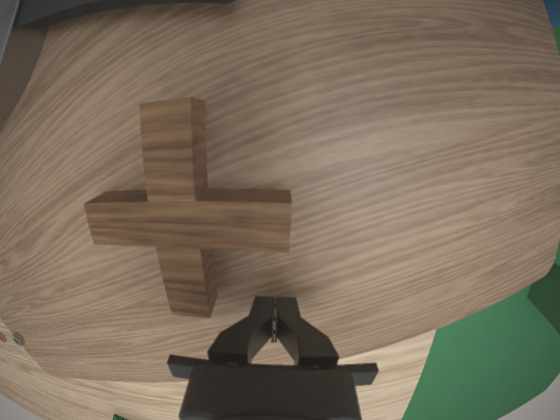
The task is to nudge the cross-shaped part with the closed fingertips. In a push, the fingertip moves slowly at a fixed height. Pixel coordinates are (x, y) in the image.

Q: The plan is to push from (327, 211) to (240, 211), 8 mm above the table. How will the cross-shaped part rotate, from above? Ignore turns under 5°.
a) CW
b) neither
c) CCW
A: b
